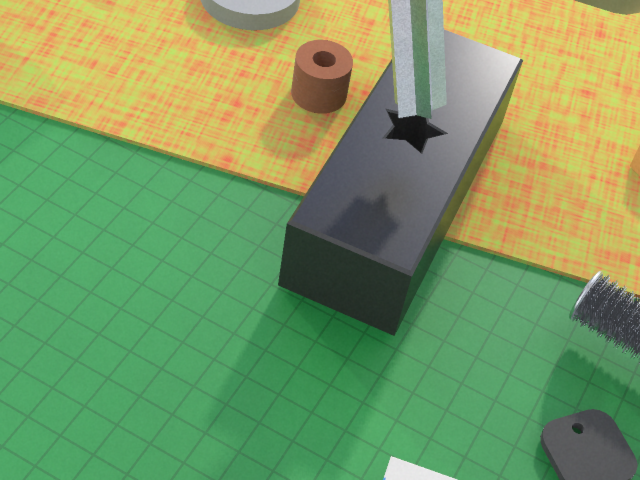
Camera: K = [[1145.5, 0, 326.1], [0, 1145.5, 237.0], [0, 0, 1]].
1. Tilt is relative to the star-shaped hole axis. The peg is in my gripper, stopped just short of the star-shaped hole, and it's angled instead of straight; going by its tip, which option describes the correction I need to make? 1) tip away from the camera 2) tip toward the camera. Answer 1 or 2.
1
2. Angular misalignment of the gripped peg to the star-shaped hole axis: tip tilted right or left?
Right
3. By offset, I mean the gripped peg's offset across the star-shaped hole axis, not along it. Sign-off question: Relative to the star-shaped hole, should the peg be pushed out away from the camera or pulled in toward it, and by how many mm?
Out away from the camera, 11.5 mm
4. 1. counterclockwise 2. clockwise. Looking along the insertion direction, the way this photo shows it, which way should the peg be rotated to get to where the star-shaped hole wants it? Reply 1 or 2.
2
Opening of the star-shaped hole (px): [412, 127]
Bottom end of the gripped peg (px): [419, 107]
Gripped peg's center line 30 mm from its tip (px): [414, 22]
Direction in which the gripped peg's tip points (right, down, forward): [0.09, 0.82, 0.56]
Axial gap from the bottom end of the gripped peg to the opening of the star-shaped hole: 20.6 mm
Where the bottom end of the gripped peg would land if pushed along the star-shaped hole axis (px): [408, 150]
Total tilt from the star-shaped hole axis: 20.2°
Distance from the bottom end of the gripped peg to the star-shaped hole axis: 11.5 mm
